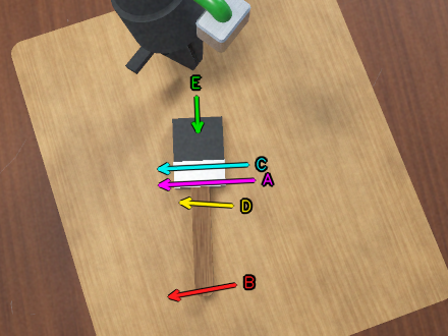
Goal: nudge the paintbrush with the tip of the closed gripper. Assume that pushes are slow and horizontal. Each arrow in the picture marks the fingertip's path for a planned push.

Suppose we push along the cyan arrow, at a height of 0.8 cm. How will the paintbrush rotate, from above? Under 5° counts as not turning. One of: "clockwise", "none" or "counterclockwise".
counterclockwise
